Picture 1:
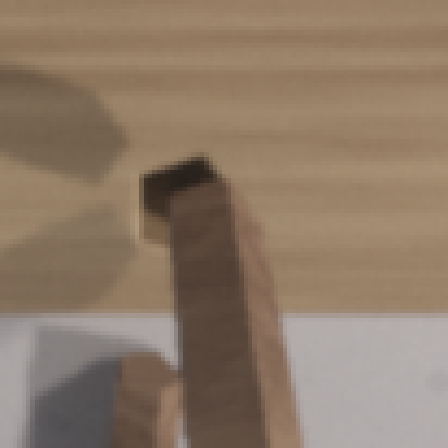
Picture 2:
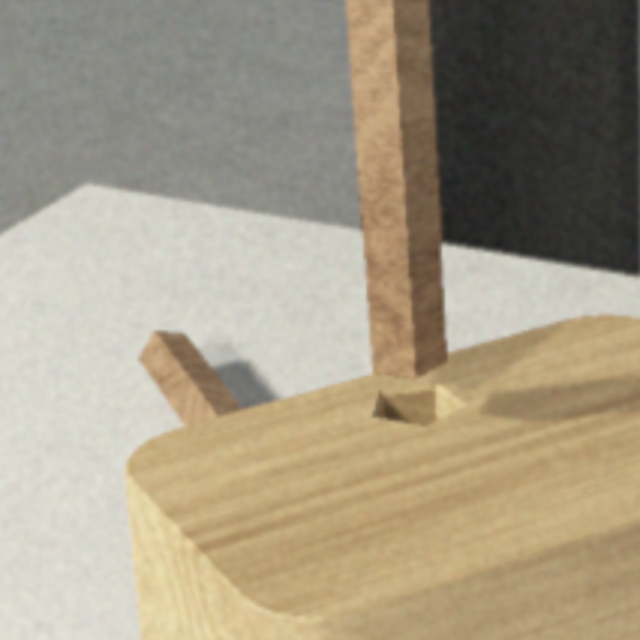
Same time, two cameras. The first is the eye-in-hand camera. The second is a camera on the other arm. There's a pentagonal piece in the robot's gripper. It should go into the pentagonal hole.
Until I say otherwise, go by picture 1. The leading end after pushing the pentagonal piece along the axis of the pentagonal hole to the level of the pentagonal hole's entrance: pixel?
(207, 182)
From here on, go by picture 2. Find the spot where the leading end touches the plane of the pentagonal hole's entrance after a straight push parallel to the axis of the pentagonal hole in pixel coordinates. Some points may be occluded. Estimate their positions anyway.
(410, 417)
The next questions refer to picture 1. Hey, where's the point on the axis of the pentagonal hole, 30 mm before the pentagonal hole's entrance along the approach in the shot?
(195, 380)
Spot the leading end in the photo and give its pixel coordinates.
(211, 223)
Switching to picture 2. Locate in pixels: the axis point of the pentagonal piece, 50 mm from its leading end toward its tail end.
(387, 32)
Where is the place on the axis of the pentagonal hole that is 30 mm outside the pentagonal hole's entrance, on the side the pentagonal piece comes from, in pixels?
(407, 214)
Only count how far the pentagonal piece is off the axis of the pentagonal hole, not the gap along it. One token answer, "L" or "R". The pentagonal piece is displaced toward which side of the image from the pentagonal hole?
L
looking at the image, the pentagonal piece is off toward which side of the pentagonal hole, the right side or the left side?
the left side
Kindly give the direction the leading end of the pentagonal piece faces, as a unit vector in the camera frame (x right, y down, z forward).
[0.07, 0.92, 0.37]
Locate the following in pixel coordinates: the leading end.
(408, 363)
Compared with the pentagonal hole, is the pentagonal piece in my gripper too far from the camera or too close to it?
It's too close to the camera.
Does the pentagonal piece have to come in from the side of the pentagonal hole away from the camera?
No
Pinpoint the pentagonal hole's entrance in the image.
(416, 404)
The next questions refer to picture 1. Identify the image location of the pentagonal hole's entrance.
(184, 209)
